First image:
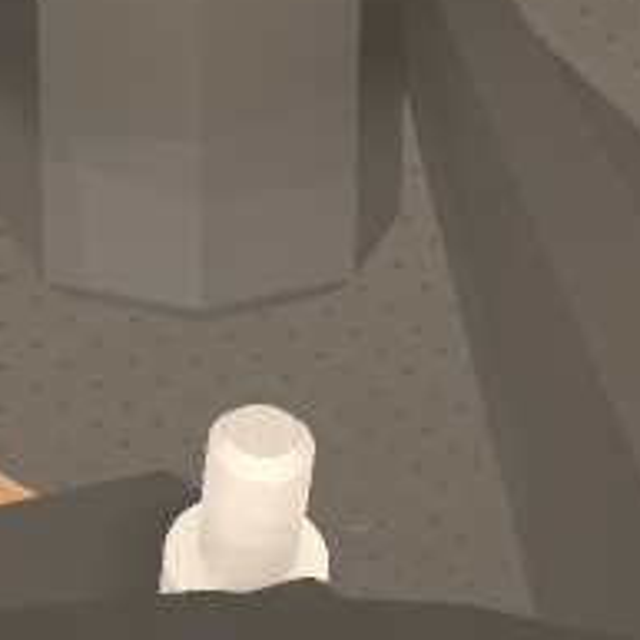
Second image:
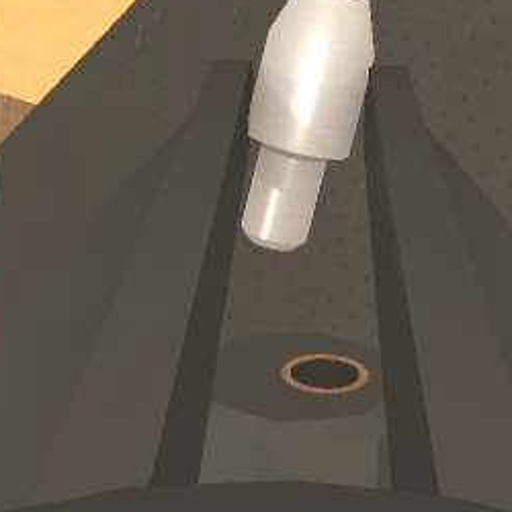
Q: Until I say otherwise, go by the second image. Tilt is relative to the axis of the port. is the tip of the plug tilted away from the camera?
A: no
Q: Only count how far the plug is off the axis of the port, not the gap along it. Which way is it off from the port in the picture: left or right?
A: Left
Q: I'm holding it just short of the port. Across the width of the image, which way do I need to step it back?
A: To the right.
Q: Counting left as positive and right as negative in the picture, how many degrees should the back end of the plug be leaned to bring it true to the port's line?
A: 12°
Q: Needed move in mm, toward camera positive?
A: 3.4 mm
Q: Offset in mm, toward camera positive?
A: -3.4 mm
